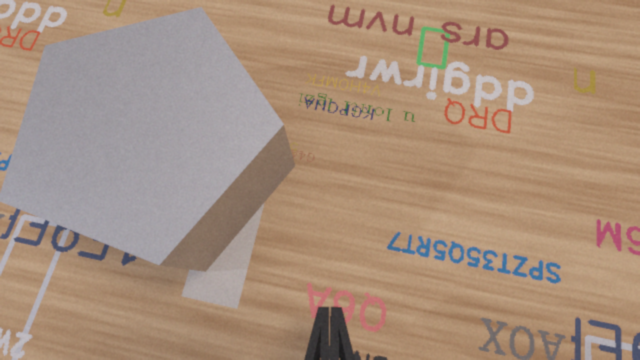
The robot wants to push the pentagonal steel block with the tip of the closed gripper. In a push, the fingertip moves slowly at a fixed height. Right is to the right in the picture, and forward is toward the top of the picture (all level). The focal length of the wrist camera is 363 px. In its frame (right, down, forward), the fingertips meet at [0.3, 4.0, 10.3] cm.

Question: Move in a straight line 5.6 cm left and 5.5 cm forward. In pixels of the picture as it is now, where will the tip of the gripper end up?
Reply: [159, 142]

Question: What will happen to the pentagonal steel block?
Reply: It slides along with almost no turn.
